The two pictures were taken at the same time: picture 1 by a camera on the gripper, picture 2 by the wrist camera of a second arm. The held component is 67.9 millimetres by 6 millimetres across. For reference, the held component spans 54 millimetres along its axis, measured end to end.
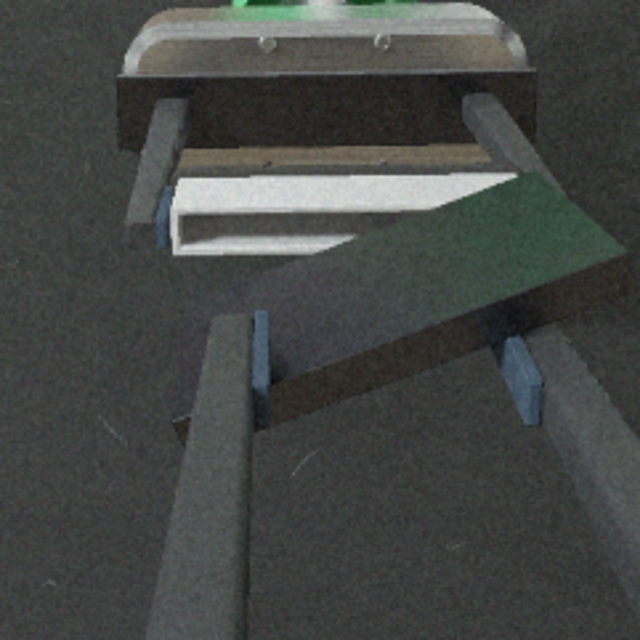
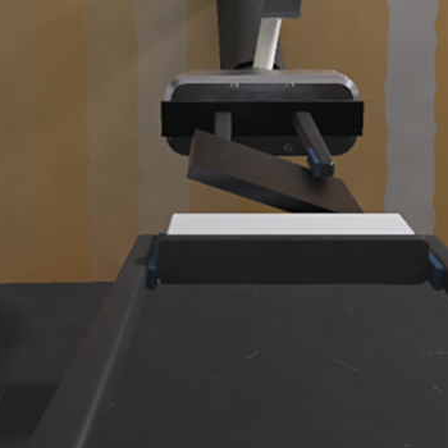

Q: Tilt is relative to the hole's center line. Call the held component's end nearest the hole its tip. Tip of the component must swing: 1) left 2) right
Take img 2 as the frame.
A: 1
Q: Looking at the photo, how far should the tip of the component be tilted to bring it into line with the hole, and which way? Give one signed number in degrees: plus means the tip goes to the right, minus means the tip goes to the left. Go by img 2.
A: -2°
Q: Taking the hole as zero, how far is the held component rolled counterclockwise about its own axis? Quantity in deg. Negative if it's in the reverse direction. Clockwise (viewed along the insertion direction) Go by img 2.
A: +20
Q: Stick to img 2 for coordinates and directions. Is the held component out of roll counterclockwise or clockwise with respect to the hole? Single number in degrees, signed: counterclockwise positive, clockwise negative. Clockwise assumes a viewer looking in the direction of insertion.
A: +20
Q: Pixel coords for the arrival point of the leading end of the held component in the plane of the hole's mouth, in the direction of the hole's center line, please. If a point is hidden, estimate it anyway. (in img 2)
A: x=285, y=221
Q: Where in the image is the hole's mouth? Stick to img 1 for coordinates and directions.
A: x=354, y=229
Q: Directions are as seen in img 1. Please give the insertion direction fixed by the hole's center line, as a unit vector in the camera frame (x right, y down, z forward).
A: [0.03, -0.24, 0.97]
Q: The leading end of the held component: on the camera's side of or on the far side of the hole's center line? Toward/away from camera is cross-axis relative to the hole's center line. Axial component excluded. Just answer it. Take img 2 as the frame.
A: Camera's side
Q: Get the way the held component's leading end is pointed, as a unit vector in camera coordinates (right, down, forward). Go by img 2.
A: [0.03, 0.25, -0.97]
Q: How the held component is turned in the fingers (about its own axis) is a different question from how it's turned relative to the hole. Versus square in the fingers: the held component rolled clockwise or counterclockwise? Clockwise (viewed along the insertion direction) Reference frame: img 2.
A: Counterclockwise
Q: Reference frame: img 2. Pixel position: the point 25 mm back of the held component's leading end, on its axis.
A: x=273, y=180
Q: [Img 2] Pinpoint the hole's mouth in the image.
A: x=285, y=229
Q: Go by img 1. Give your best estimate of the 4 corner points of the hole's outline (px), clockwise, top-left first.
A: x=181, y=216, x=528, y=211, x=527, y=243, x=182, y=247
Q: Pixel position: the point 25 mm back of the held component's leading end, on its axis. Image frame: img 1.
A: x=379, y=293
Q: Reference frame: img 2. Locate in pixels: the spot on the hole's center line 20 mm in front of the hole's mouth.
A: x=281, y=209
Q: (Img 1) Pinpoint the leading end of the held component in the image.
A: x=362, y=251
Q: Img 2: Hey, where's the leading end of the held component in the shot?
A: x=280, y=201
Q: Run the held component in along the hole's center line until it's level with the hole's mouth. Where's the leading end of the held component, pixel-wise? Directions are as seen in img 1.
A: x=354, y=217
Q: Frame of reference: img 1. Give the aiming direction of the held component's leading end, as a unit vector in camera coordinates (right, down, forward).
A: [-0.01, -0.21, 0.98]
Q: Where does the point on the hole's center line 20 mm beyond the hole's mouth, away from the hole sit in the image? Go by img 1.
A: x=361, y=260
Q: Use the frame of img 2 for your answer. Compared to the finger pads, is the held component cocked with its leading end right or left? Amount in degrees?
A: 2° right
